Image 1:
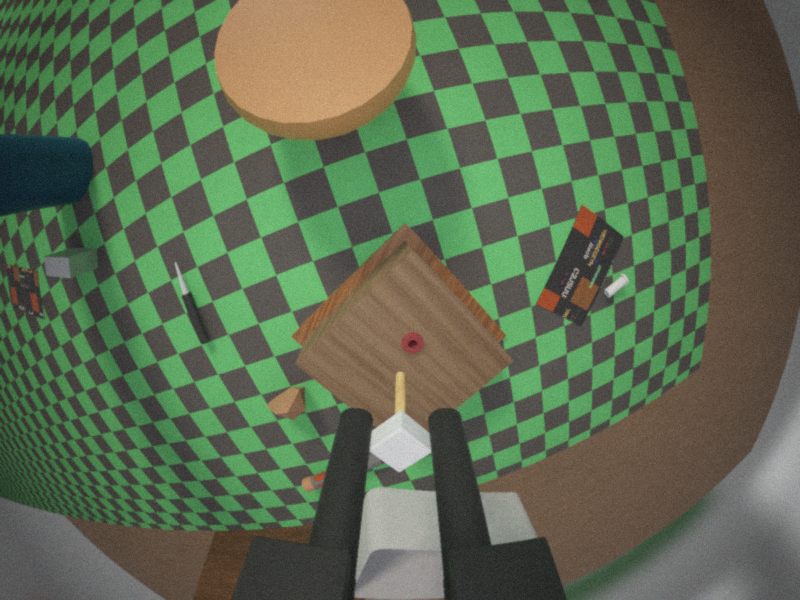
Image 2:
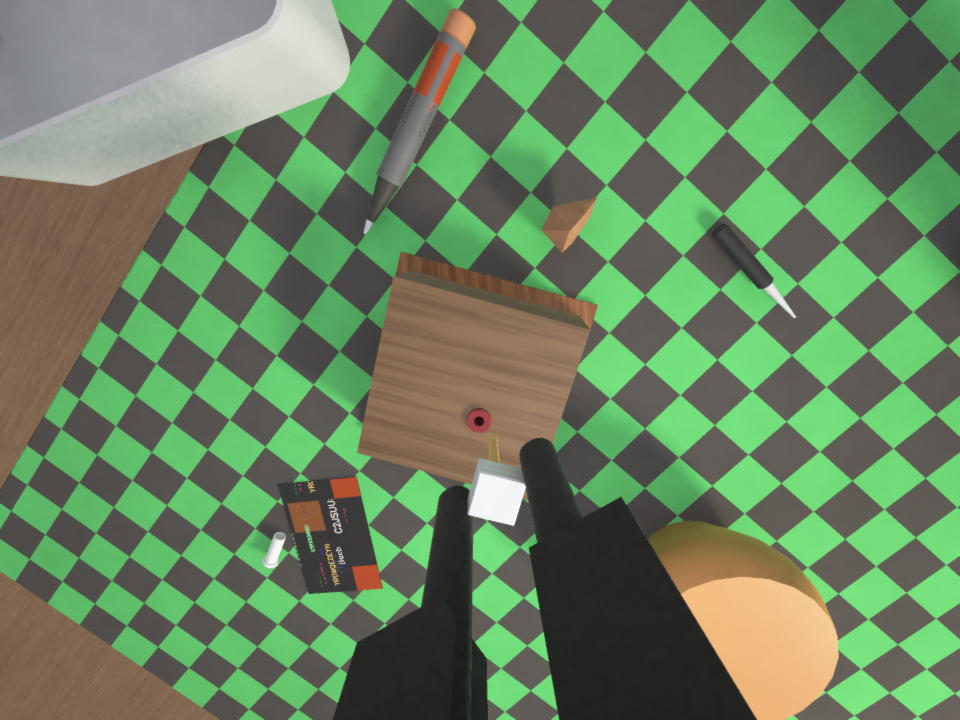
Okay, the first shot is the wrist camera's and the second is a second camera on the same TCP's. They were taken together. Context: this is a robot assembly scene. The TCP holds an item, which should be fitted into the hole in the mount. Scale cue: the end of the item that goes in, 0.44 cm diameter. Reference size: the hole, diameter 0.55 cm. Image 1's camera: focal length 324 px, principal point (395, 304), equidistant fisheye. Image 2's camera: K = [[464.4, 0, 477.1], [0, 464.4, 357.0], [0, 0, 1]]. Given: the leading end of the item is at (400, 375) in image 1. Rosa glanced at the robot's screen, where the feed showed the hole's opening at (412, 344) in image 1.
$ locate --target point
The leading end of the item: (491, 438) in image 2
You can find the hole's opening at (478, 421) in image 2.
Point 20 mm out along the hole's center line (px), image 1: (417, 360)
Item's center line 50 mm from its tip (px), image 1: (400, 447)
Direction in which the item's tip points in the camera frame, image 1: [0.02, -0.32, 0.95]
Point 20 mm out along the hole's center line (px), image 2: (475, 438)
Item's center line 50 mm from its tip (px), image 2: (496, 495)
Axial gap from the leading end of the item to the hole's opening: 32.7 mm
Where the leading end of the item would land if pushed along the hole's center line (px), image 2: (495, 410)
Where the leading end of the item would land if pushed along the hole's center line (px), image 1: (395, 346)

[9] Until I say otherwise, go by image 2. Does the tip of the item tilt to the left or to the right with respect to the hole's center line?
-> Left

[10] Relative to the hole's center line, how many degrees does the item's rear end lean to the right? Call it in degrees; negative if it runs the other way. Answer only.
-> 4

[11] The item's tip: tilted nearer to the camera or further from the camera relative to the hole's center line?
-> Further

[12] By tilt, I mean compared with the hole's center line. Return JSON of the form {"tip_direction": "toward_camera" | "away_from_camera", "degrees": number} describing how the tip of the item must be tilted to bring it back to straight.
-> {"tip_direction": "toward_camera", "degrees": 3}

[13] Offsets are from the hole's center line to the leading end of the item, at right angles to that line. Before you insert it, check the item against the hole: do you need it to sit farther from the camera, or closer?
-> Farther

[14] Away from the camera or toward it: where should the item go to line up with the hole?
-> Away from it

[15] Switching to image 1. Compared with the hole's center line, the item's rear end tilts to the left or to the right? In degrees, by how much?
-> Left, 5°
